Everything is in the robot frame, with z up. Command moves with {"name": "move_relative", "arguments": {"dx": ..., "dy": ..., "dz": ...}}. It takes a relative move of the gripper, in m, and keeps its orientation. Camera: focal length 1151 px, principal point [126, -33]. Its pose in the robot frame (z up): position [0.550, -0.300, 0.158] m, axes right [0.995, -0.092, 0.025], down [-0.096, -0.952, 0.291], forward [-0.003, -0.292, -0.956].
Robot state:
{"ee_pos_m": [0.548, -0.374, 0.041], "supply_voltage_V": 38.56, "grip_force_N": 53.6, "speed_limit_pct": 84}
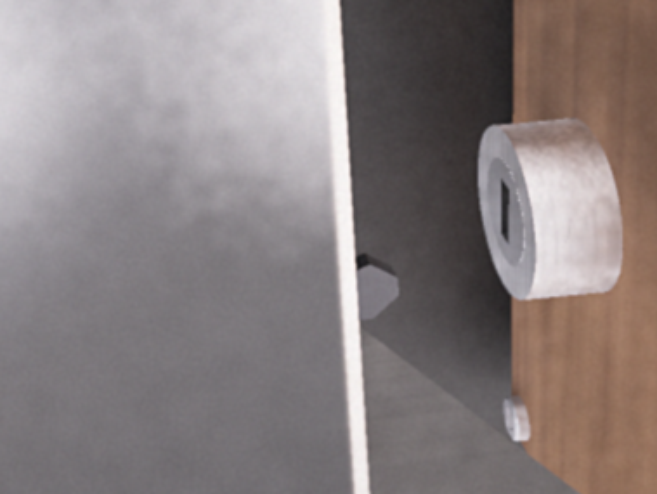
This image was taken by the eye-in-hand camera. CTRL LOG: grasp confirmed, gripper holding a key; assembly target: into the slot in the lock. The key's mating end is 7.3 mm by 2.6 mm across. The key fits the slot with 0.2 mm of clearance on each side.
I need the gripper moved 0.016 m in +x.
{"name": "move_relative", "arguments": {"dx": 0.016, "dy": 0.000, "dz": 0.000}}

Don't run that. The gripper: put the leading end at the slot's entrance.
{"name": "move_relative", "arguments": {"dx": 0.017, "dy": 0.000, "dz": -0.013}}
